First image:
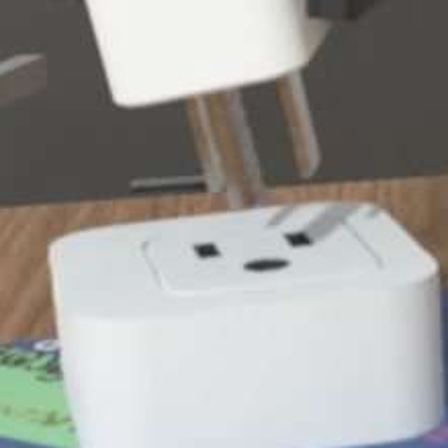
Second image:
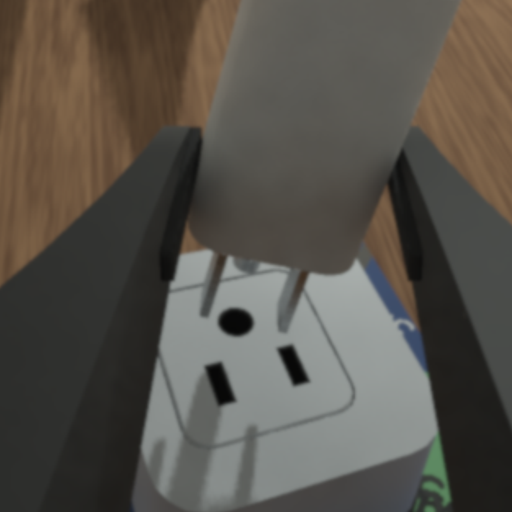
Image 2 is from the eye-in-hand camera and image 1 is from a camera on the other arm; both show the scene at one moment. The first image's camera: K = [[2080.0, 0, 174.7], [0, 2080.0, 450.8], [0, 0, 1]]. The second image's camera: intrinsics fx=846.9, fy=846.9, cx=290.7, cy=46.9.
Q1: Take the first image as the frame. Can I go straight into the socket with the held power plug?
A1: No. Swing the held power plug's upper end 10 degrees to the right and 2 degrees further from the camera, pivoting on its tip. Turn it 21 degrees anticlockwise, as seen from its upper end. Shift the held power plug 0.6 mm to the left and 4.3 mm further from the camera. Then slide it straight in.

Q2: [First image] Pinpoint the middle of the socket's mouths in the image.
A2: (258, 254)

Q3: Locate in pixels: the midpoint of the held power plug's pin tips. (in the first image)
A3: (258, 191)

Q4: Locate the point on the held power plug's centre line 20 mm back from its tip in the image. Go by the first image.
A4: (220, 43)

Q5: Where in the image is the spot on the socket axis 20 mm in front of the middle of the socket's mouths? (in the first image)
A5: (247, 106)

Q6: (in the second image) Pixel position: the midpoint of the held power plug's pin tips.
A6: (244, 289)

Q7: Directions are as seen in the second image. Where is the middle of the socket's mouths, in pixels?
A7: (246, 348)

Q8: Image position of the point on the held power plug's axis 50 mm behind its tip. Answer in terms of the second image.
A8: (332, 27)

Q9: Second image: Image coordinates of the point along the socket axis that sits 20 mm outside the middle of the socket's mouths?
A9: (259, 263)

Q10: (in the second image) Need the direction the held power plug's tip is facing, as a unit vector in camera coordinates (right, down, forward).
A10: [-0.27, 0.86, 0.43]

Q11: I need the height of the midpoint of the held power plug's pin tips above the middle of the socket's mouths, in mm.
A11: 9.6 mm

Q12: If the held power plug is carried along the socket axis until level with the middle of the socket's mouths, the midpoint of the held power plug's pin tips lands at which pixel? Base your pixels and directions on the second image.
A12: (239, 328)

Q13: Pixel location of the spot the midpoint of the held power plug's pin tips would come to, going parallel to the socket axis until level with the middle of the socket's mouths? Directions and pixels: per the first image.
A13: (263, 262)

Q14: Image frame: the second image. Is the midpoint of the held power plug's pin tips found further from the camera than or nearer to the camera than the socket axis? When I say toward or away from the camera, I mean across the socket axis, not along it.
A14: Further

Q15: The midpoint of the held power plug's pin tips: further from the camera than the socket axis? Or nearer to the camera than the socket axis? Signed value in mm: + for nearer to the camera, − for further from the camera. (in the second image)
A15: -4.0
